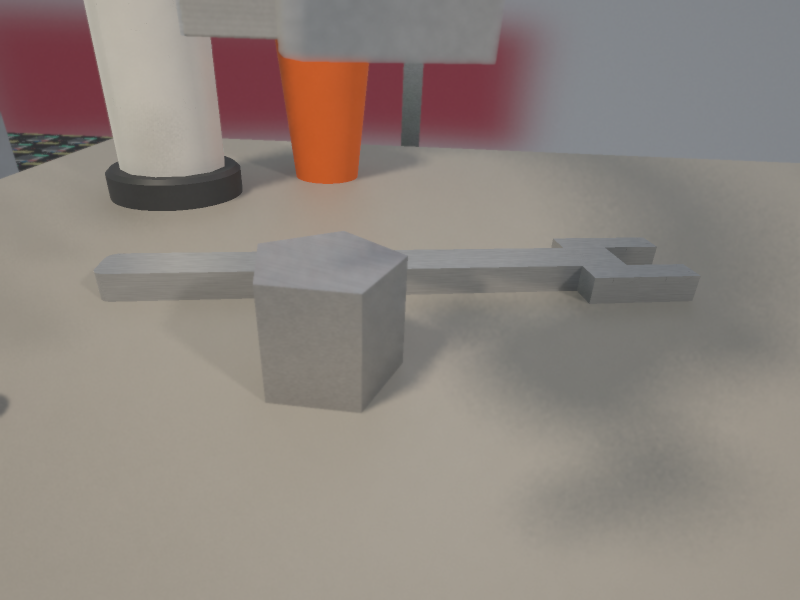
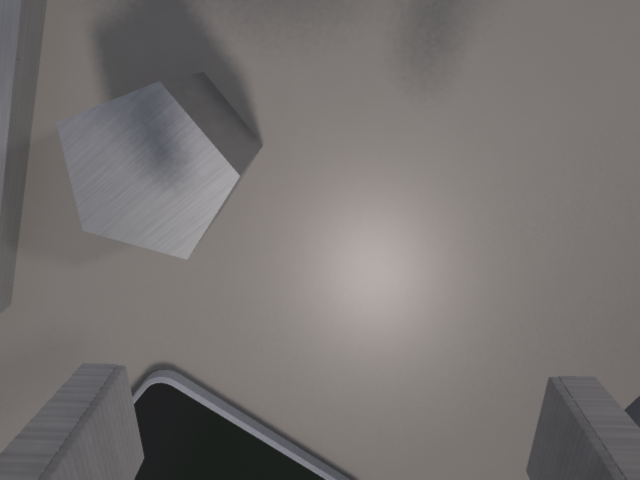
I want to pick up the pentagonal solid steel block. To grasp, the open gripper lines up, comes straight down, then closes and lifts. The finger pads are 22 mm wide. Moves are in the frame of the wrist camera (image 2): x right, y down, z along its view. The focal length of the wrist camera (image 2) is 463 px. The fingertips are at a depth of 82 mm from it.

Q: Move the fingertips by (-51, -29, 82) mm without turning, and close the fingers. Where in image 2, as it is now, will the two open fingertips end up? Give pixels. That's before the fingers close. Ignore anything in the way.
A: (85, 247) and (283, 251)

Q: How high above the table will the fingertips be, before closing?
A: 24 mm

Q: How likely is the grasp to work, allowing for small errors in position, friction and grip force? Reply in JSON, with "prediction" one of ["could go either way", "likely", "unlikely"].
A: {"prediction": "unlikely"}

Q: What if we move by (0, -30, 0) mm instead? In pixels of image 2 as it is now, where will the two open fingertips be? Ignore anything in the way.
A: (136, 244) and (535, 251)

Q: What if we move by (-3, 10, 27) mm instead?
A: (170, 411) and (471, 420)

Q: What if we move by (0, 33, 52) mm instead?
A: (206, 459) and (451, 467)

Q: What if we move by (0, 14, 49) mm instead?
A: (204, 396) and (454, 403)

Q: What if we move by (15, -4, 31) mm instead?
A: (247, 348) and (539, 356)

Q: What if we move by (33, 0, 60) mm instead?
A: (318, 340) and (550, 346)
